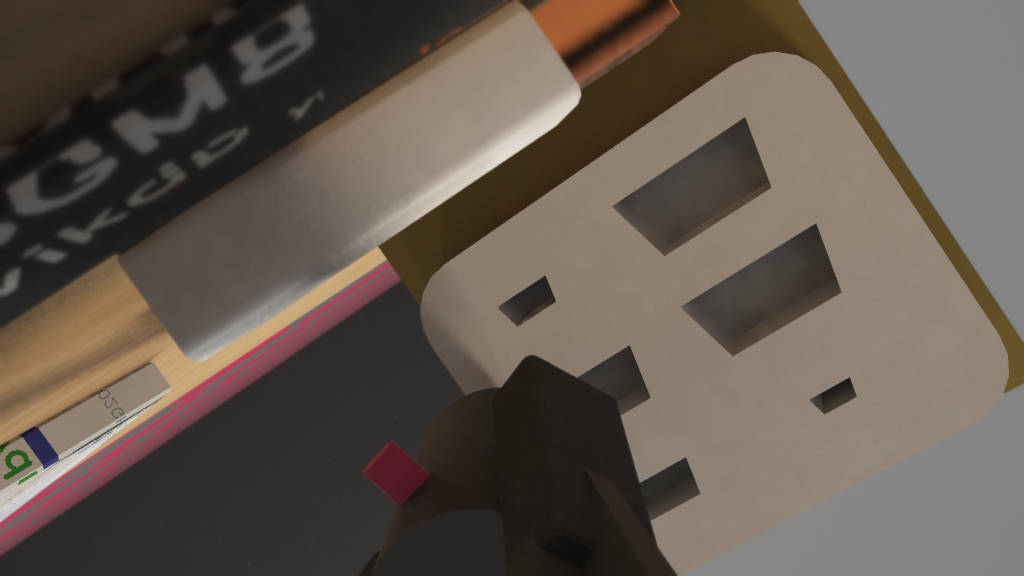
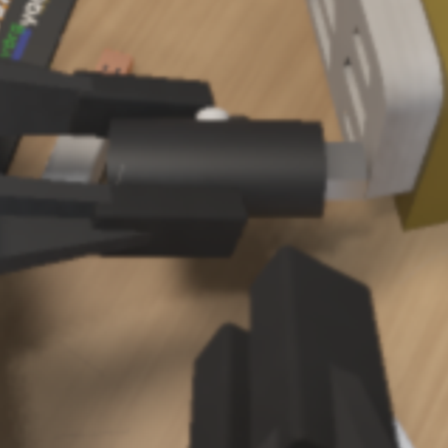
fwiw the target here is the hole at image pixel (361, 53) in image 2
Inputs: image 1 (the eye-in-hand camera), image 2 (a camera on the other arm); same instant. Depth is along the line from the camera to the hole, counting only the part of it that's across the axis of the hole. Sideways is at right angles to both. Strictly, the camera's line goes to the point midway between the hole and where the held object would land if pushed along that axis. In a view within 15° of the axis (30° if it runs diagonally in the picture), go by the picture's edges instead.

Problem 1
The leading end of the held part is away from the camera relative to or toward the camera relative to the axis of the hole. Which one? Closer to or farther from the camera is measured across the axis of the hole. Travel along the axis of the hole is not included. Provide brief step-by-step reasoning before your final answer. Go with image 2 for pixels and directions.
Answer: Image 2: leading end at [363, 168], hole at [361, 53]
Image 1: leading end at [492, 435], hole at [660, 493]
Let g be the gap along the axis, d the offset away from image 2's camera, and s the offset downward in image 2
s ≈ 24.5 mm
In image 2 it looks 4.0 mm out along the axis: 0.98 g + 0.2 d - 0.01 s = 4.0
In image 1 it looks -2.3 mm out along the axis: 0.42 g - 0.85 d + 0.32 s = -2.3
Solving: g = 1.7 mm, d = 12.8 mm
So: away
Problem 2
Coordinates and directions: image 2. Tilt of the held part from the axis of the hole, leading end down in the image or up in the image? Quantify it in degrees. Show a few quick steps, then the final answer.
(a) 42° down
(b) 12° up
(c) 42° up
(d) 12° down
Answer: Leading end at [363, 168]
50 mm back along its center line: [137, 167]
If it were straight, that would be at [141, 213]
The difference has a component of 46.2 px up in the image
At about 4.63 px/mm, that's 46.2 / 4.63 = 10.0 mm
Its rear end leans asin(10.0 / 50) = 12° that way, so its leading end points down in the image
So: d
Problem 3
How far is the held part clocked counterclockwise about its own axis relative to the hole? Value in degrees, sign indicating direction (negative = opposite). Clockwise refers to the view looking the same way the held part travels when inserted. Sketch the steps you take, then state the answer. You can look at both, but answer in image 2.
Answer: Across its leading end, its midline runs from [361, 147] to [366, 191]
Matched to the hole, that would run from [362, 144] to [365, 193]
So it's rolled about 12° counterclockwise
So: 12
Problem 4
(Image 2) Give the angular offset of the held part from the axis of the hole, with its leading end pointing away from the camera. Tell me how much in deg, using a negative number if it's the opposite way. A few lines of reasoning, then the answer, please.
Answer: If it were straight, the held part would be seen about 80° from end-on
It's seen about 80° from end-on
Its rear end leans 80 - 80 = 0°
So: 0
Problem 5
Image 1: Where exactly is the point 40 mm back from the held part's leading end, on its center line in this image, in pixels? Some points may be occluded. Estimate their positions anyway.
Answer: [472, 541]
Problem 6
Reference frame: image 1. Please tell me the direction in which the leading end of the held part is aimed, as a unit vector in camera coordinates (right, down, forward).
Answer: [0.04, -0.17, 0.98]
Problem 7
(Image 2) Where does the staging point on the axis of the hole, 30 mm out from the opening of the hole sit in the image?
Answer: [221, 79]
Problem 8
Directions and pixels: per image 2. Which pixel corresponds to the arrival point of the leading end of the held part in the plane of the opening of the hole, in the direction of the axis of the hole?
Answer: [371, 167]
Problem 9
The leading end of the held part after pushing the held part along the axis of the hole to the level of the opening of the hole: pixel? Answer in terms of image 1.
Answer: [495, 431]
